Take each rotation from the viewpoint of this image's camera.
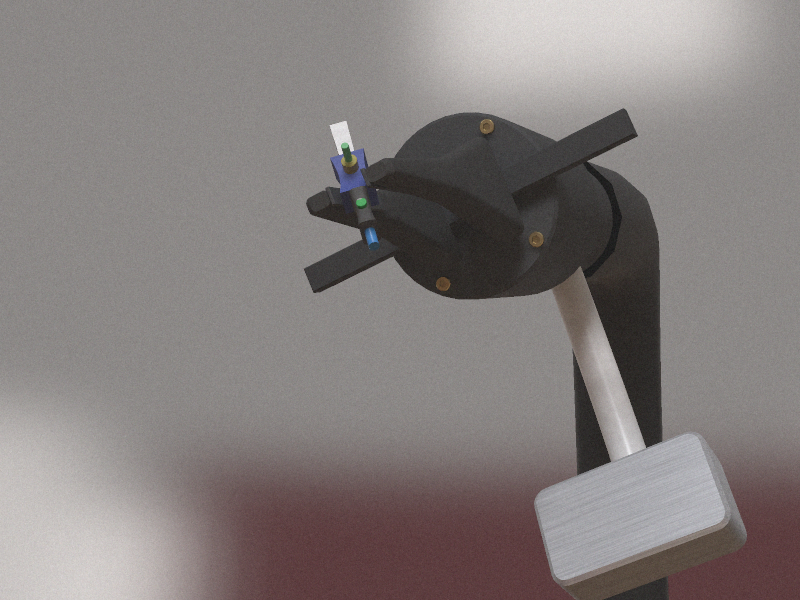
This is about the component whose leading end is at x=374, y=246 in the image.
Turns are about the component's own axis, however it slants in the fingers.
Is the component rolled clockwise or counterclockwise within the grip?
clockwise
